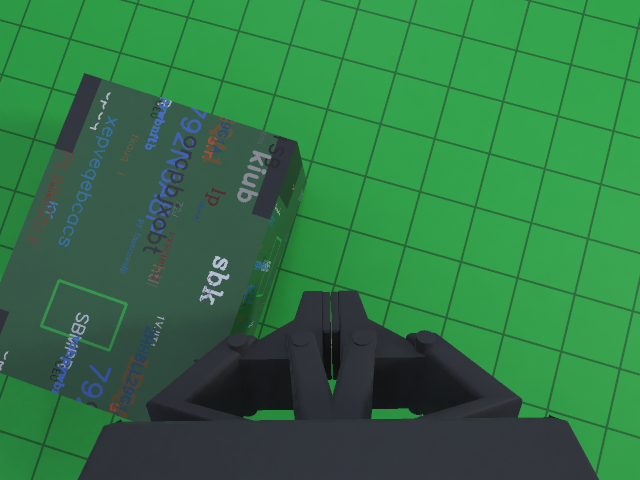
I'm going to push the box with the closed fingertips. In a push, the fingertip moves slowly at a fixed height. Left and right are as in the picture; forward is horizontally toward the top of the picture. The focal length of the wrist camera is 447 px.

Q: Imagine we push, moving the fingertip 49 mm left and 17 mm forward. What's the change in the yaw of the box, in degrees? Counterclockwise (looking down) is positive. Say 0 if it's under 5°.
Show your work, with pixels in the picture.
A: The push goes from [330, 315] to [166, 256].
In the picture, it goes mostly left.
The center of mass is at [168, 255]. Projected to the push's height, it's at [143, 251].
The push's line passes through the center of mass.
Pushing left, through the center of mass, slides it with almost no turn.
Answer: 0

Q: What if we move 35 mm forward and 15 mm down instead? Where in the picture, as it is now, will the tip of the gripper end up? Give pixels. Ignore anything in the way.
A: [330, 206]

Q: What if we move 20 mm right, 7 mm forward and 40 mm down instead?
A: [382, 289]
